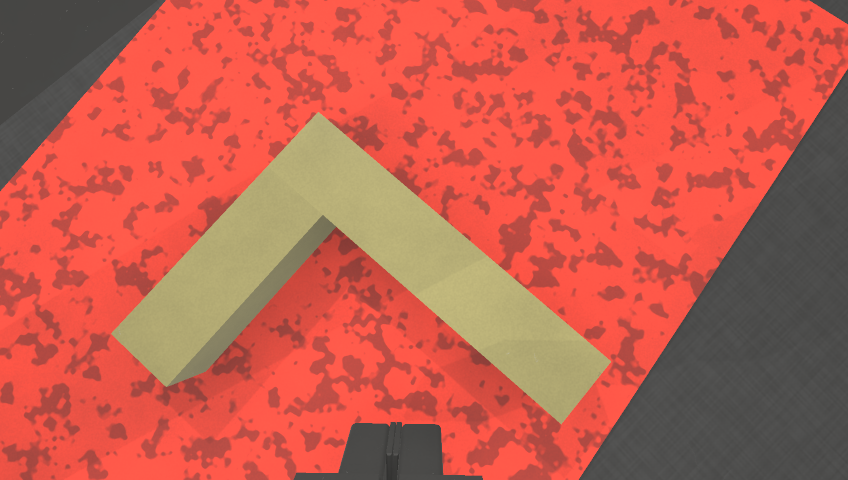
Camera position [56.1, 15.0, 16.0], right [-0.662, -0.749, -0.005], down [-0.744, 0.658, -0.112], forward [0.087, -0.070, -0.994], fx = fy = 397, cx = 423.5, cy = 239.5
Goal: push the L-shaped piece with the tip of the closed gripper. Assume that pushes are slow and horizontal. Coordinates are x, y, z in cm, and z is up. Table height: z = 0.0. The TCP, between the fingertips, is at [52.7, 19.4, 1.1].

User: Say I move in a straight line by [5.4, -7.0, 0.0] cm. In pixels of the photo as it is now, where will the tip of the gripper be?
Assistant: [442, 200]

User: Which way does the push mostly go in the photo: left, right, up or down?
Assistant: up

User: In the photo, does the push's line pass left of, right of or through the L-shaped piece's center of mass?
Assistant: Right of it

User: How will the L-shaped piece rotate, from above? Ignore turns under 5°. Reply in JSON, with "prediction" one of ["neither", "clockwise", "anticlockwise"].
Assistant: {"prediction": "anticlockwise"}

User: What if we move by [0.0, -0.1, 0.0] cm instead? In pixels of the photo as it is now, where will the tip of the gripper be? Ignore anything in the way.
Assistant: [398, 436]

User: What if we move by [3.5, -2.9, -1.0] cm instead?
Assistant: [396, 308]
